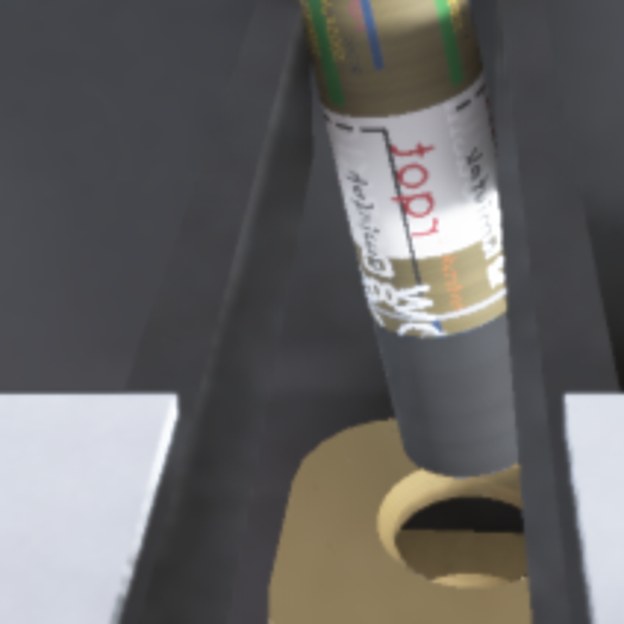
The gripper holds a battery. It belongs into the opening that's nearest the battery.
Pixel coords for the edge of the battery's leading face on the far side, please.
[476, 386]
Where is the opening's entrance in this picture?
[471, 520]
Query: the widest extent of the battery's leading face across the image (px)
150 px
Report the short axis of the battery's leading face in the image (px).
91 px
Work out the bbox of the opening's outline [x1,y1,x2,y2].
[393, 469, 550, 575]
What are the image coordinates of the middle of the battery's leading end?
[476, 430]
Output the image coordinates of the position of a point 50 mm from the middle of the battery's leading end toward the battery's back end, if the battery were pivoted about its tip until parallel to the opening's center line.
[480, 52]
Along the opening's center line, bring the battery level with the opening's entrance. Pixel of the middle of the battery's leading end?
[476, 483]
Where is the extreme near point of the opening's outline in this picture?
[471, 575]
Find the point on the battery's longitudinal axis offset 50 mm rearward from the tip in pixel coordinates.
[396, 58]
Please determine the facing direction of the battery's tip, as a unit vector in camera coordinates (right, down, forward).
[0.18, 0.91, 0.37]
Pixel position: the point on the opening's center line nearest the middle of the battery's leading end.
[472, 466]
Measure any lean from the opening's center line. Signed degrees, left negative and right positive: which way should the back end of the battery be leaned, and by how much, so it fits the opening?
+11°
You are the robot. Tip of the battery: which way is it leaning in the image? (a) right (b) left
a
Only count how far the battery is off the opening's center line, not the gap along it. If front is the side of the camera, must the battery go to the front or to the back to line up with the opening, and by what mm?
To the front, 6.8 mm.
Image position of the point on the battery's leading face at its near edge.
[476, 479]
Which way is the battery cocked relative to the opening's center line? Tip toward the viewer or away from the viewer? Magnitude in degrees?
0 degrees
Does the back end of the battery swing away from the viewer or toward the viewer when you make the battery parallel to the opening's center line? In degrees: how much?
0 degrees
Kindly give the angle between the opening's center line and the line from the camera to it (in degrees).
50 degrees
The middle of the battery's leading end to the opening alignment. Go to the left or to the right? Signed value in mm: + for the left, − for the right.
0.5
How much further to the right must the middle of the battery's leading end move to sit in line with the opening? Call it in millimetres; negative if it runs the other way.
-0.5
